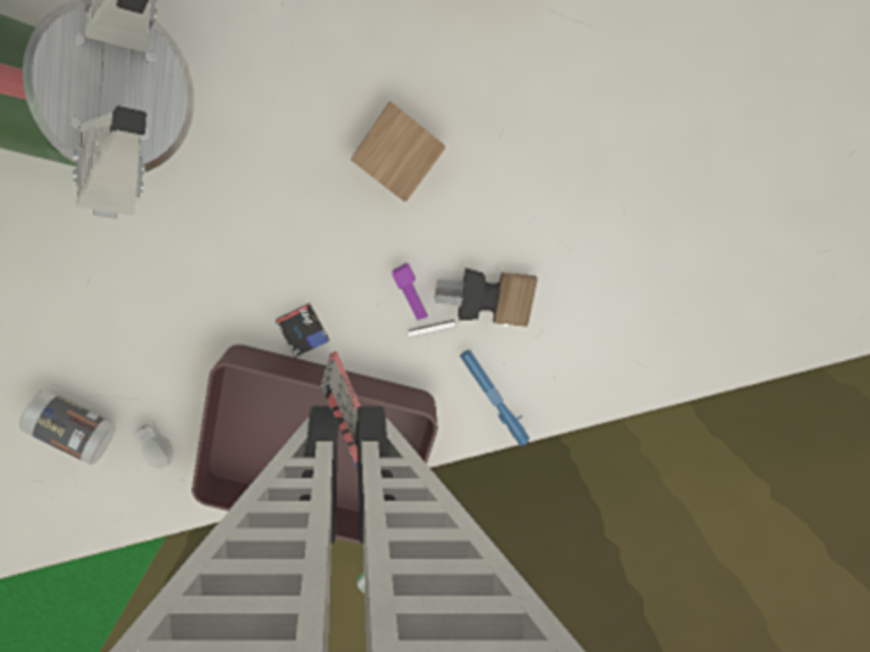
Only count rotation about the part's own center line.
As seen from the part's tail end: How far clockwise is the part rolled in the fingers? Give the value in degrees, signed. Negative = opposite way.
-22
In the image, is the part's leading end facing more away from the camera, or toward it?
away
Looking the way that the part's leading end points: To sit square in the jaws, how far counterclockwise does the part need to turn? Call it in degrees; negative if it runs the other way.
-22
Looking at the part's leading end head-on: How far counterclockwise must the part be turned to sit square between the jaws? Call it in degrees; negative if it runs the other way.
22
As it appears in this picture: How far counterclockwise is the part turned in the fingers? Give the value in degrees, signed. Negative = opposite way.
22
